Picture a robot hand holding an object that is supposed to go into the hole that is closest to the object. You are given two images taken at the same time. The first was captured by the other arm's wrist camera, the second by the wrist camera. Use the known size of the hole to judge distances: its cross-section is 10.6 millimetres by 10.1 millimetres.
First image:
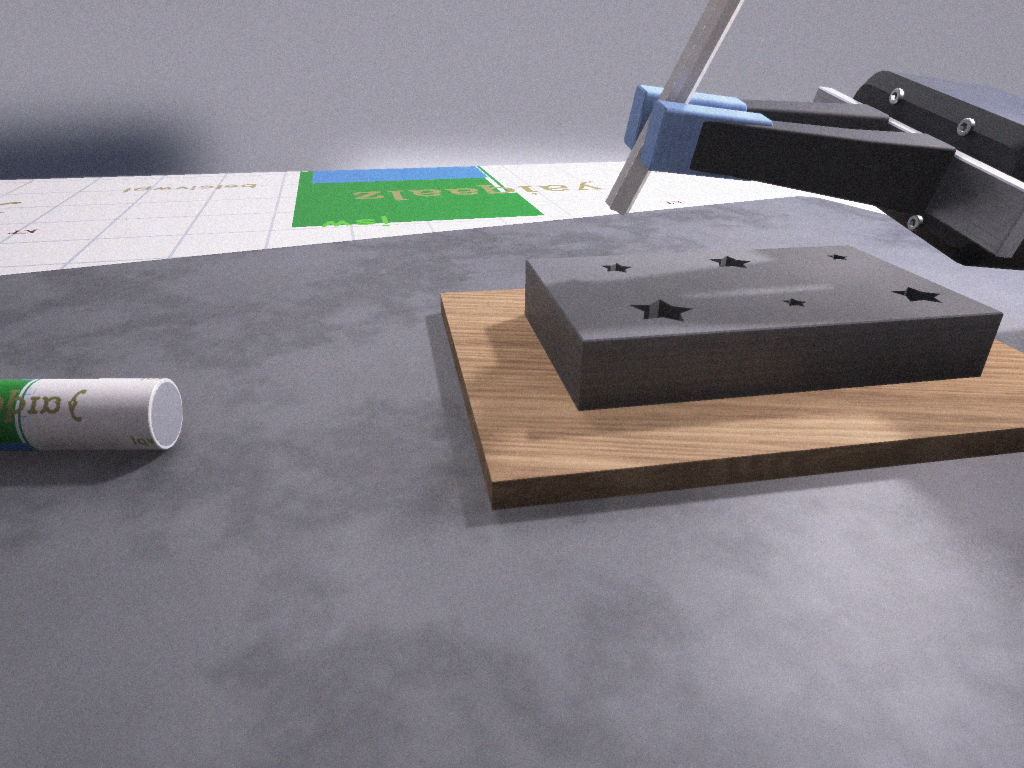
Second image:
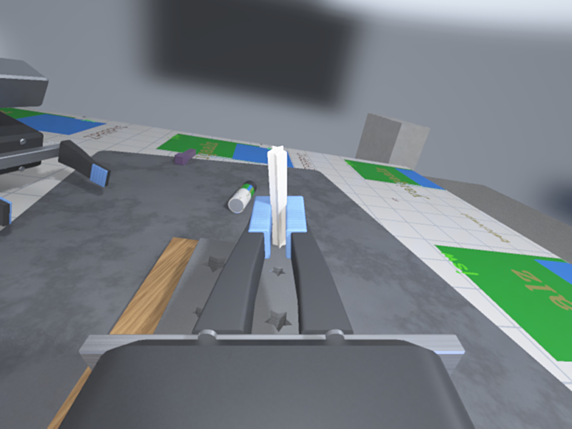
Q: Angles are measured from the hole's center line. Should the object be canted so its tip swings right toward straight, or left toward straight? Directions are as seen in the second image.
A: Left
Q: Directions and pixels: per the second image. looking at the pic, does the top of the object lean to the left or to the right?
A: left
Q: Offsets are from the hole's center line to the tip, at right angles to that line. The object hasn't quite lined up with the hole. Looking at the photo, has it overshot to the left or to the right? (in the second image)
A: It has overshot to the left.
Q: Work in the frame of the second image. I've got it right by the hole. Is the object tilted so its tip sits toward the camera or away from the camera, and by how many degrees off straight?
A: Tip away from the camera, 23°
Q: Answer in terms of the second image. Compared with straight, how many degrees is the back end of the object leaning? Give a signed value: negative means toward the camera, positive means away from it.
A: -23°
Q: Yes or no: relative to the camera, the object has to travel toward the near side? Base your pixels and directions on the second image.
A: Yes
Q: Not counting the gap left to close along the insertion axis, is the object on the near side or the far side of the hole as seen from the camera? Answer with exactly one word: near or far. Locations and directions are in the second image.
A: far
